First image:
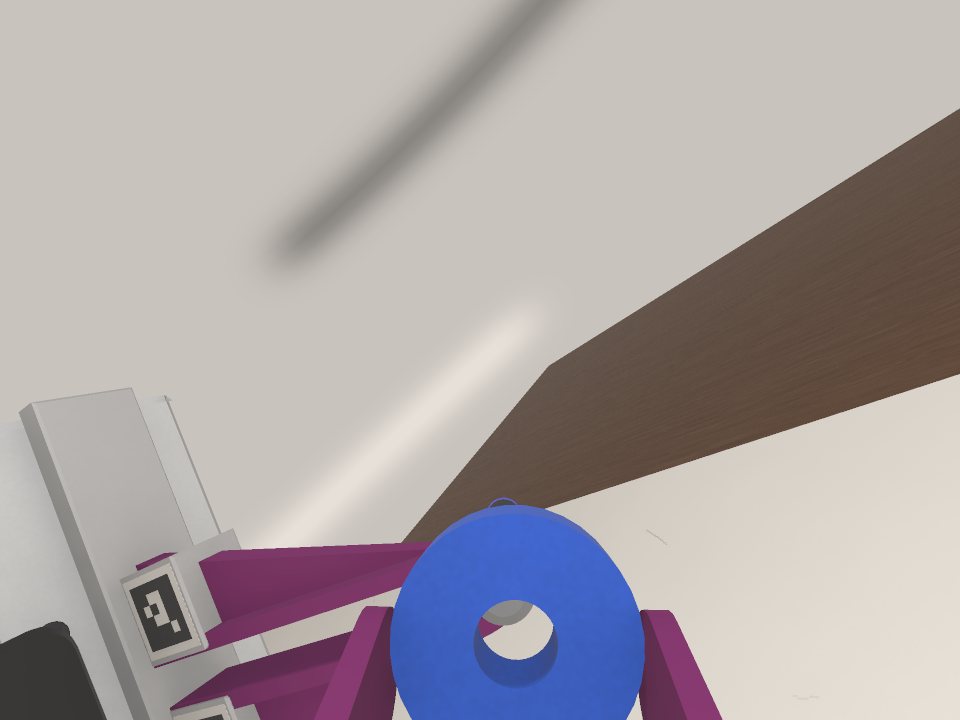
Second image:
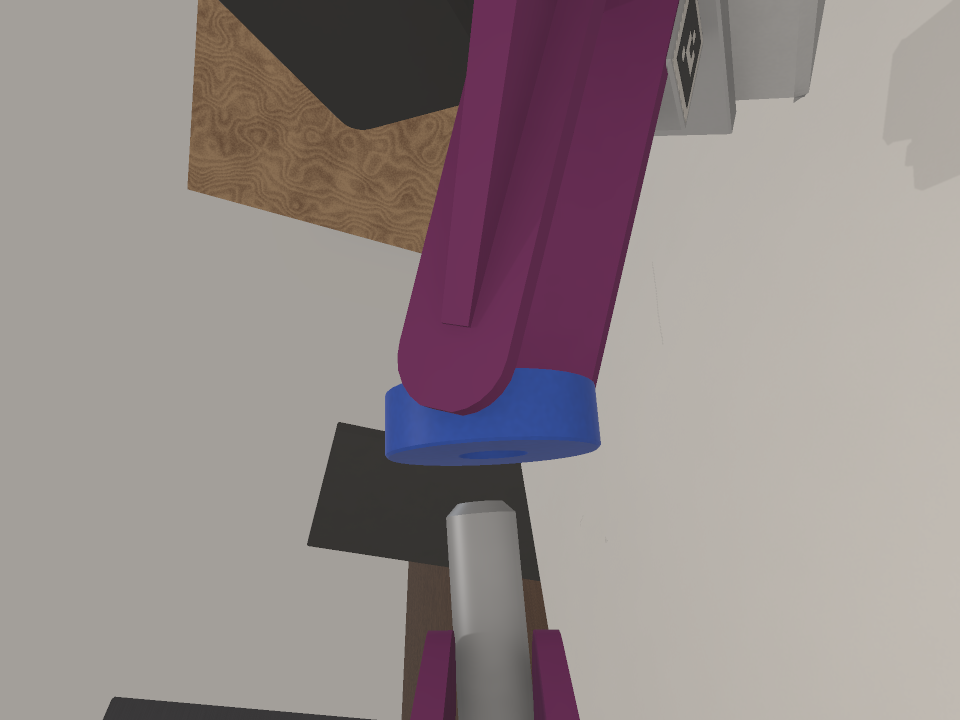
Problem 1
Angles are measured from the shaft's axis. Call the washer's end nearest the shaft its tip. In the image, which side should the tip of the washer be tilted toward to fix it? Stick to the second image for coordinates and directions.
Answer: Right

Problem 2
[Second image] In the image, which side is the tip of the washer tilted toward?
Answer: Left

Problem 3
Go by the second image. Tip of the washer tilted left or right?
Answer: Left

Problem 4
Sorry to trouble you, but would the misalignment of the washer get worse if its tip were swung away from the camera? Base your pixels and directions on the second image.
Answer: Yes

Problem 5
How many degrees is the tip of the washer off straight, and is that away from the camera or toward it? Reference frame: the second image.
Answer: 2°, away from the camera

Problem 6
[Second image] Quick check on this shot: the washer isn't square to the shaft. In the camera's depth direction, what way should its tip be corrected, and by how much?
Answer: Toward the camera, 2°

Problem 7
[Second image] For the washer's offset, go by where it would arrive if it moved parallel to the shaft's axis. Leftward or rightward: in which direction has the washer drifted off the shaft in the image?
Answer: Rightward

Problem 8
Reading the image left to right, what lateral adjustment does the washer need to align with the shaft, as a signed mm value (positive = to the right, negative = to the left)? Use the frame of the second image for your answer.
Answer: -2 mm

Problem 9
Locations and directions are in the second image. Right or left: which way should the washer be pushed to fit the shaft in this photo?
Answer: It should be pushed to the left.
